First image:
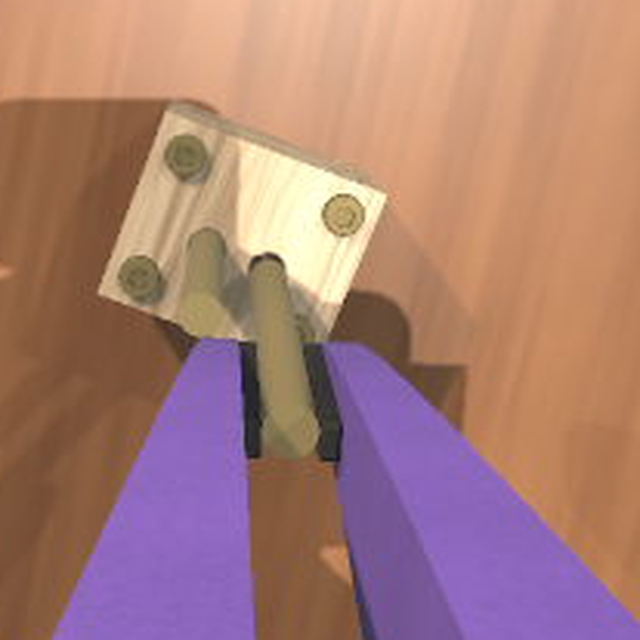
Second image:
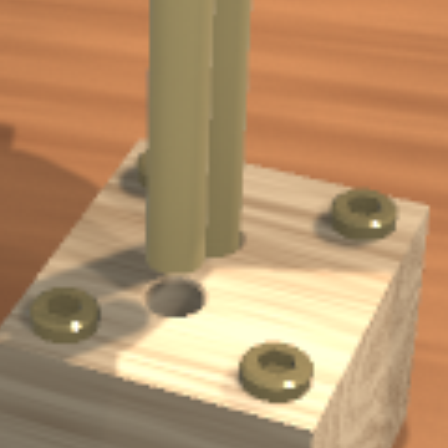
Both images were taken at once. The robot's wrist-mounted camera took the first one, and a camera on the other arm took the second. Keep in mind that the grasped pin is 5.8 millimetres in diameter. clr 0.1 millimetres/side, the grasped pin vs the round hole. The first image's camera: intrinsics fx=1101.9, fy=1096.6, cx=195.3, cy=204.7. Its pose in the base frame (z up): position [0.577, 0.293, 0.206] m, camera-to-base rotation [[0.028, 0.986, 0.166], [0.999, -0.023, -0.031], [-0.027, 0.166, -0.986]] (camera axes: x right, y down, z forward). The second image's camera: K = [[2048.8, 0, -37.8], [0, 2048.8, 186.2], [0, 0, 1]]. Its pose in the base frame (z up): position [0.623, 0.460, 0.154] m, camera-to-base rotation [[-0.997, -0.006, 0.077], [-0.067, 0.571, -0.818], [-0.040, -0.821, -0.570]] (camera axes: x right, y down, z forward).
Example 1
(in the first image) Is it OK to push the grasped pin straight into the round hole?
Yes. It's lined up and straight, so slide it straight in.
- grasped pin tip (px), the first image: [268, 277]
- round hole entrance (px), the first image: [267, 270]
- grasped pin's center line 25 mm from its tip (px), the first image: [274, 319]
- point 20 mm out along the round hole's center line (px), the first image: [272, 301]
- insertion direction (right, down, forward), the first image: [0.03, -0.17, 0.99]
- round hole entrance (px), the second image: [174, 296]
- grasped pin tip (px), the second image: [175, 257]
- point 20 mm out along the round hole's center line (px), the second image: [178, 127]
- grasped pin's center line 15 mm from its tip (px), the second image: [178, 128]
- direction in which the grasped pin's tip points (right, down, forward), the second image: [0.04, 0.82, 0.57]
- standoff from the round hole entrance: 4.9 mm
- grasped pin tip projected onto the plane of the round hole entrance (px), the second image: [174, 296]
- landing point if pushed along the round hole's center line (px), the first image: [267, 270]
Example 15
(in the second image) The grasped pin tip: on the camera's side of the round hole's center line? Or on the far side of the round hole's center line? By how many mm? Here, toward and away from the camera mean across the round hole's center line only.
0.0 mm
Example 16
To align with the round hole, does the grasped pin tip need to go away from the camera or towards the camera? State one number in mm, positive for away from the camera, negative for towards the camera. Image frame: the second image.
0.0
